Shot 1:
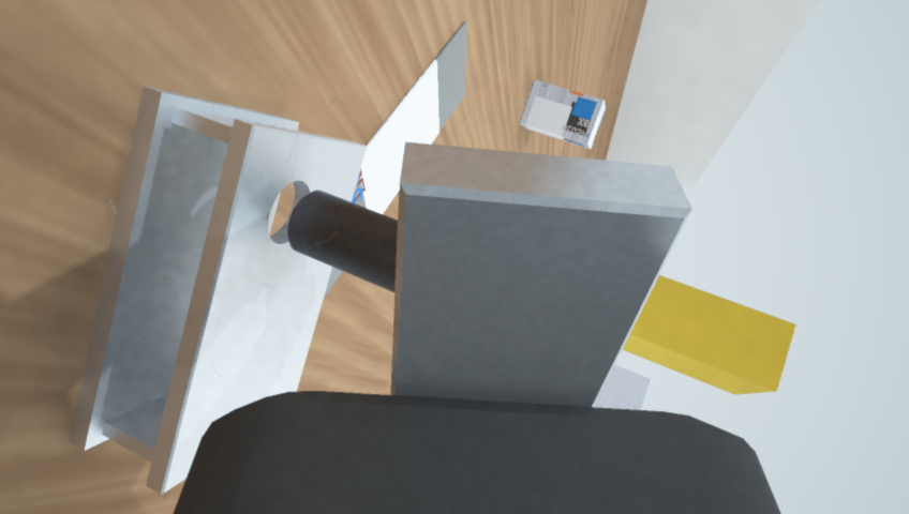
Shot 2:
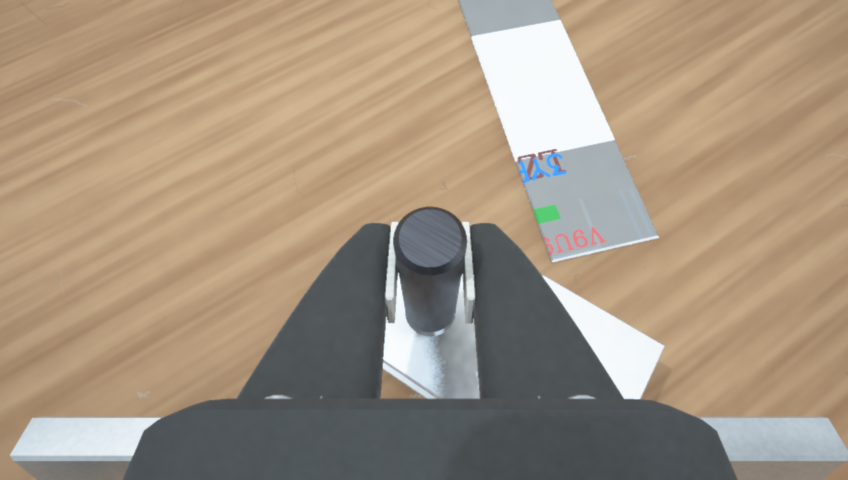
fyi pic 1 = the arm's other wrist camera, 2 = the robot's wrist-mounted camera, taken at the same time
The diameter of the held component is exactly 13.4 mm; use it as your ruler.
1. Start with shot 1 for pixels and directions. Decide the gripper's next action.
It's lined up and straight, so guide it straight in.
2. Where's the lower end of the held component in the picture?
(304, 219)
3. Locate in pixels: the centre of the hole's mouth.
(290, 212)
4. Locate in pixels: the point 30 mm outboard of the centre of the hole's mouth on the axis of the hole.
(420, 264)
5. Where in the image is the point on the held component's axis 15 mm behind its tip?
(368, 245)
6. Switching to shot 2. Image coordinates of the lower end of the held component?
(430, 308)
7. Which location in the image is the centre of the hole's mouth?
(430, 310)
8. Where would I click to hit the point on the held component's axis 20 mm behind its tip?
(430, 285)
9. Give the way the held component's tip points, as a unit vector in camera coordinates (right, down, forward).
[0.00, 0.40, 0.92]
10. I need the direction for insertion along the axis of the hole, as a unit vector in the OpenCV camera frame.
[0.00, 0.40, 0.92]
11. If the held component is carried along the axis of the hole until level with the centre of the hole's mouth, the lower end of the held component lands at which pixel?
(430, 311)
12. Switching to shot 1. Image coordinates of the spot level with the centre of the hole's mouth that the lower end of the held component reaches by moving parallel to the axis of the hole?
(289, 213)
